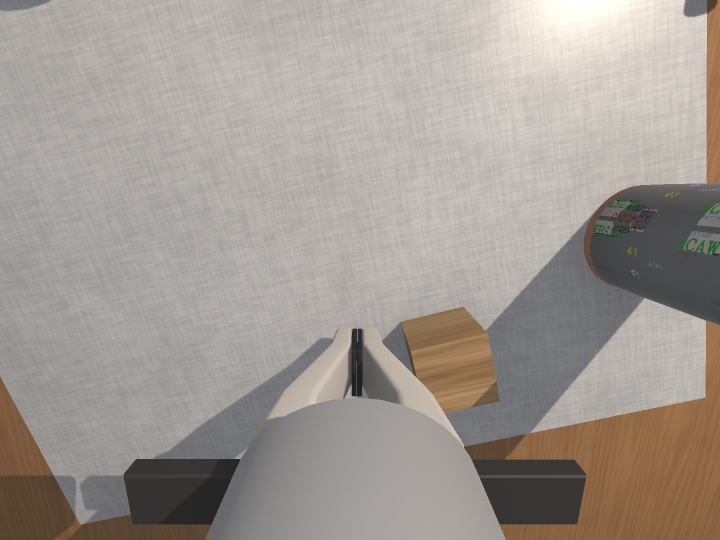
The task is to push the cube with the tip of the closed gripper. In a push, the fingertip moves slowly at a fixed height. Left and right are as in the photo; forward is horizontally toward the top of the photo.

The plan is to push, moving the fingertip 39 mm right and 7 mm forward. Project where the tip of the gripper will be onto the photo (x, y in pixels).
(434, 336)

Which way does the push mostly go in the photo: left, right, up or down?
right

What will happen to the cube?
It slides, and turns clockwise by about 30° (seen from above).
